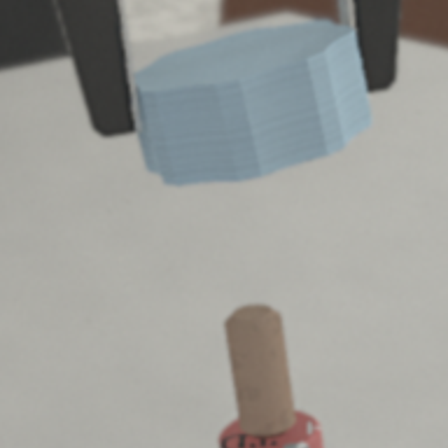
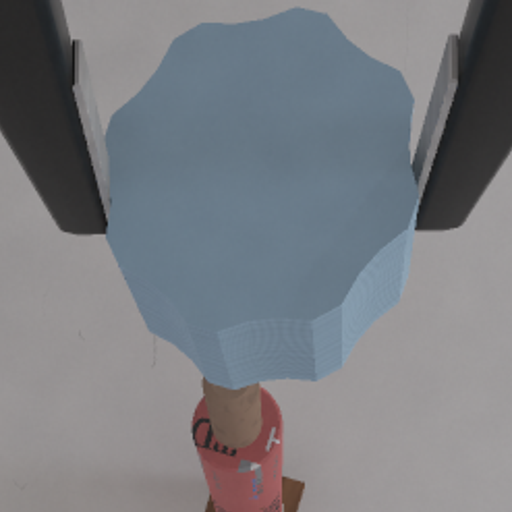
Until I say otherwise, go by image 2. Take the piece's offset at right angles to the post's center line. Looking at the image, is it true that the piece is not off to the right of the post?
No
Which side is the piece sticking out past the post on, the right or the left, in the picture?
right
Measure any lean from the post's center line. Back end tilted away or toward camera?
away
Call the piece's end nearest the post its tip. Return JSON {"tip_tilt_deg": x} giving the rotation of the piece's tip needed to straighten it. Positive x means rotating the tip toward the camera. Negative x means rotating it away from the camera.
{"tip_tilt_deg": -3}
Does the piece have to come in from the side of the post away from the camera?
Yes
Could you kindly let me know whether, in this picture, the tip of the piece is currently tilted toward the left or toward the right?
The tip is tilted toward the right.
